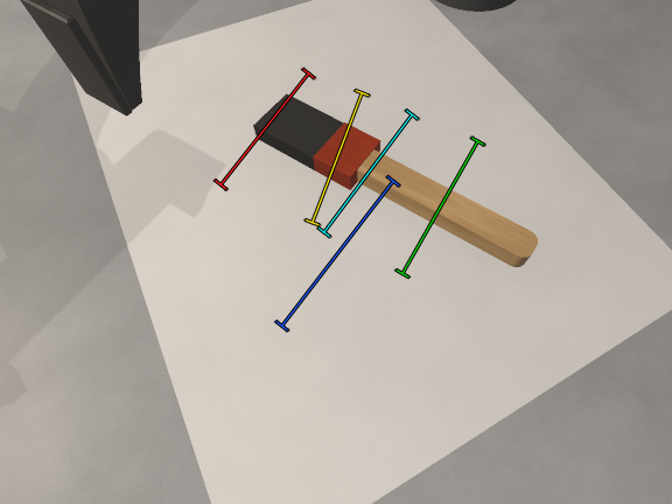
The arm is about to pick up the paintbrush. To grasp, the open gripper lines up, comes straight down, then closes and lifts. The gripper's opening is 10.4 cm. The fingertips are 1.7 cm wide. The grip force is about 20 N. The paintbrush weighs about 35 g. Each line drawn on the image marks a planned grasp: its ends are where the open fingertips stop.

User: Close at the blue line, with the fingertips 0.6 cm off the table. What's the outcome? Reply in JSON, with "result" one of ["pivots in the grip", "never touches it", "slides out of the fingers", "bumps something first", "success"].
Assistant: {"result": "bumps something first"}
